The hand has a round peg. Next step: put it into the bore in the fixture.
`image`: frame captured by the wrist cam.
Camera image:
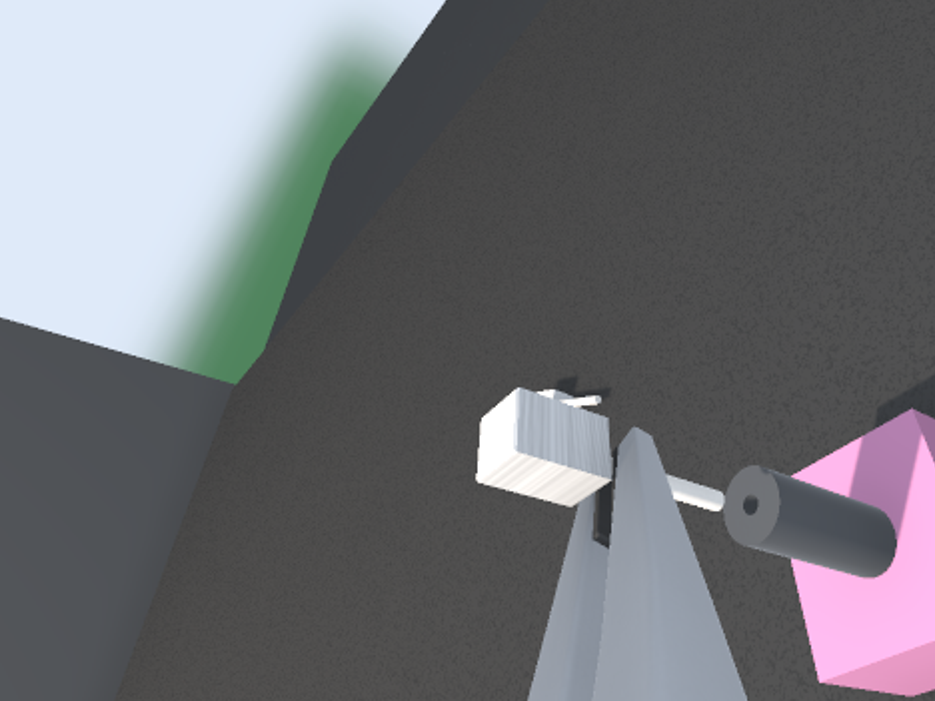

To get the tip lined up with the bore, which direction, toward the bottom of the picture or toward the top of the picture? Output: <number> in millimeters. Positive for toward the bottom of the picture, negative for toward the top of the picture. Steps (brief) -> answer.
Tip at (717, 501), bore at (750, 504)
Gap along the axis ≈ 12.1 mm
Pushed straight in, it lands at (754, 512)
Its miss has a component of 6.4 px toward the bottom of the picture
Scale that way ≈ 4.55 px/mm
Offset = 6.4 / 4.55 = 1.4 mm
Final answer: -1.4

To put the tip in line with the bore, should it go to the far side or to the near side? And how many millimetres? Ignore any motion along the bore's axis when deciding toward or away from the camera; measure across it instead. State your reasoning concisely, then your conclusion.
Tip at (717, 501), bore at (750, 504)
Gap along the axis ≈ 12.1 mm
Pushed straight in, it lands at (754, 512)
Its miss has a component of 5.2 px to the near side
Scale that way ≈ 3.15 px/mm
Offset = 5.2 / 3.15 = 1.7 mm
Final answer: 1.7 mm to the far side

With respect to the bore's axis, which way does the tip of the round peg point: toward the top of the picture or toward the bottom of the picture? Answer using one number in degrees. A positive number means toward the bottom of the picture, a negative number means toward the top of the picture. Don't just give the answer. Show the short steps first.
Tip at (717, 501)
50 mm back along its center line: (531, 444)
If it were straight, that would be at (531, 444)
The difference has a component of 0.0 px toward the bottom of the picture
At about 5.55 px/mm, that's 0.0 / 5.55 = 0.0 mm
Its back end leans asin(0.0 / 50) = 0° that way
Final answer: 0

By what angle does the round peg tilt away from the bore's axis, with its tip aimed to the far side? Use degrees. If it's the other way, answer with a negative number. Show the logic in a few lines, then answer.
If it were straight, the round peg would be seen about 47° from end-on
It's seen about 47° from end-on
Its back end leans 47 - 47 = 0°
Final answer: 0
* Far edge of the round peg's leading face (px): (711, 499)
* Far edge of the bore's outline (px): (743, 502)
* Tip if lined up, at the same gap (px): (714, 493)
